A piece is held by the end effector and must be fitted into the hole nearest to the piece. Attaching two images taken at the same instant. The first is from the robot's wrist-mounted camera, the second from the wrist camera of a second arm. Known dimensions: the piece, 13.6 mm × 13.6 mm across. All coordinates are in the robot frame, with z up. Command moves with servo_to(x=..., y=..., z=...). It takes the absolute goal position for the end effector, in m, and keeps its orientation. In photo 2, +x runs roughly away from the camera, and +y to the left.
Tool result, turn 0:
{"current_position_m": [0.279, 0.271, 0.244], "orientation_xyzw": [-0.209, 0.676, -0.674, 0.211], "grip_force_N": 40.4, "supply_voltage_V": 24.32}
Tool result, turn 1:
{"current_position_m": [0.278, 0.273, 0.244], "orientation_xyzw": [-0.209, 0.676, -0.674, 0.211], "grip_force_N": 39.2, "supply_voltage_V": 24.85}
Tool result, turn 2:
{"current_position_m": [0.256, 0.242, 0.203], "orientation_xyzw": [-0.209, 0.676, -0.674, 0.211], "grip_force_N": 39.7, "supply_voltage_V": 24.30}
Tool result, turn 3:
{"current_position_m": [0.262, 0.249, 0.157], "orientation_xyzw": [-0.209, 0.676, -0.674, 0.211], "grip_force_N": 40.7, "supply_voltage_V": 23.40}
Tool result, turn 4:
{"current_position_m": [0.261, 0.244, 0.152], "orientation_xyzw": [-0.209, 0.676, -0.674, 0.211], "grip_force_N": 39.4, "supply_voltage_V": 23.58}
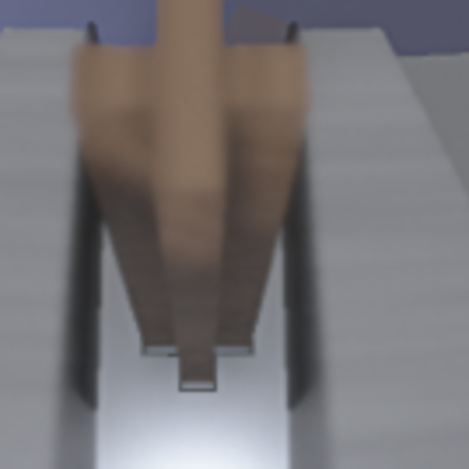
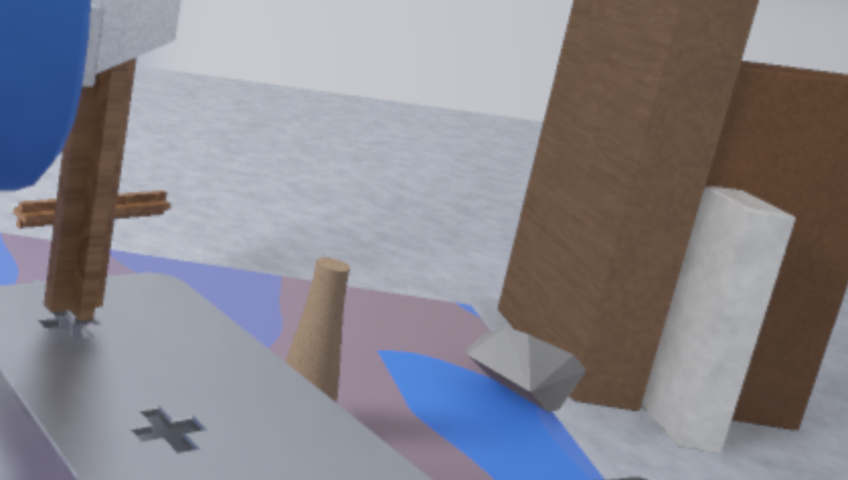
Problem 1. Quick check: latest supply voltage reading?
23.58 V
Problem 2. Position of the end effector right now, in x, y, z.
[0.261, 0.244, 0.152]
